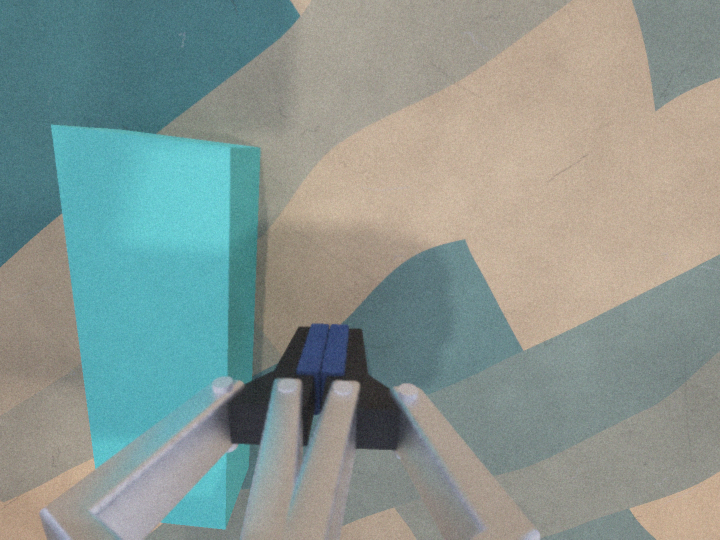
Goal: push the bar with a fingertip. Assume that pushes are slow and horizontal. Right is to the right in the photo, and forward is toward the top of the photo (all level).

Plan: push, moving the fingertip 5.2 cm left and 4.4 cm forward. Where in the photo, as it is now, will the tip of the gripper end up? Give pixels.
[151, 208]

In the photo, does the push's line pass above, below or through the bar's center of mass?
Above it

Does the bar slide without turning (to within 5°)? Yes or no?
No

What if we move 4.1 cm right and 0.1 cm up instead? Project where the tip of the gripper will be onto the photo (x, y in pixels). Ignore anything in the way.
[454, 346]

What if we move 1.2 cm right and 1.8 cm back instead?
[364, 390]
